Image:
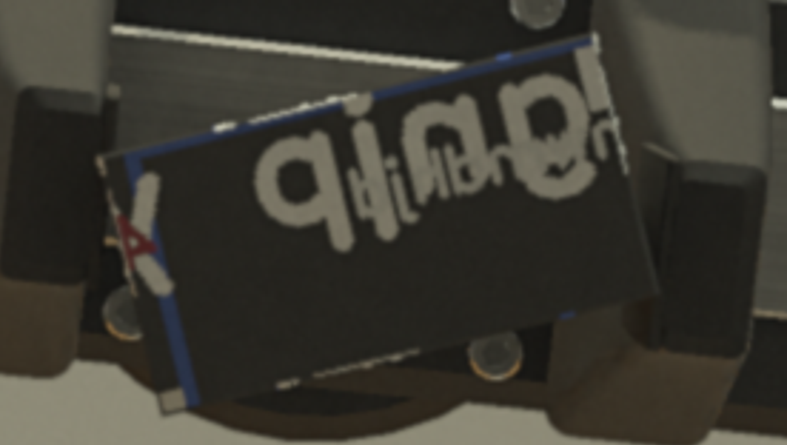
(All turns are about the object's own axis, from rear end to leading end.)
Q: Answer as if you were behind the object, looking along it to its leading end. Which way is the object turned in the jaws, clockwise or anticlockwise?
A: clockwise
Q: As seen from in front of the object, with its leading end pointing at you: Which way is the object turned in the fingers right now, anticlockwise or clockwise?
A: anticlockwise
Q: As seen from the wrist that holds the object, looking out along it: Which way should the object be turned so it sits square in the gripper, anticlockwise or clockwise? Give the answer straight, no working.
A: anticlockwise
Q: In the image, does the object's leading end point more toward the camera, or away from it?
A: toward
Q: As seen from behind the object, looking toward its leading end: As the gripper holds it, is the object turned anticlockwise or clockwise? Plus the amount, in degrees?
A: clockwise, 20.2 deg
